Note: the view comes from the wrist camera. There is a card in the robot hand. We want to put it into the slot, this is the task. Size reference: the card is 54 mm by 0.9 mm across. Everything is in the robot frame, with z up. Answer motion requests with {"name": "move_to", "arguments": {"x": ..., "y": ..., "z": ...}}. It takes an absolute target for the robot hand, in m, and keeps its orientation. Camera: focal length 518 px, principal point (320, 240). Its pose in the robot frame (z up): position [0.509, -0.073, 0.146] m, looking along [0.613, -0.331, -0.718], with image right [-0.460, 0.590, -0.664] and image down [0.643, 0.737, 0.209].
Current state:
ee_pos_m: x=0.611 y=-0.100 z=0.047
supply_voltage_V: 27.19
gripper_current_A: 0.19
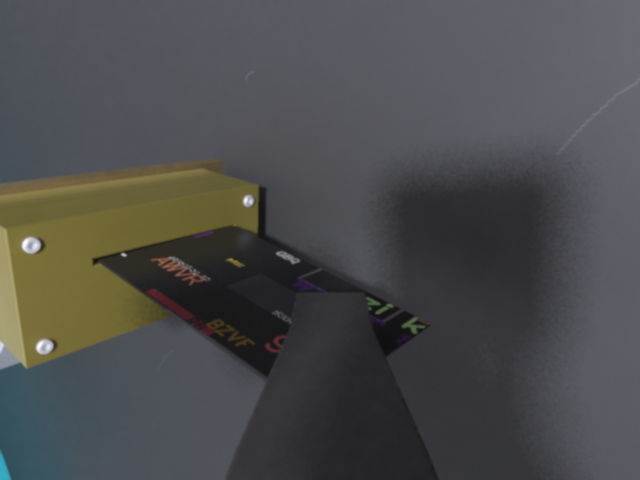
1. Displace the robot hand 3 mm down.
{"name": "move_to", "arguments": {"x": 0.611, "y": -0.100, "z": 0.044}}

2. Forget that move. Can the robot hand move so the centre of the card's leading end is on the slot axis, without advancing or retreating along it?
{"name": "move_to", "arguments": {"x": 0.612, "y": -0.099, "z": 0.046}}
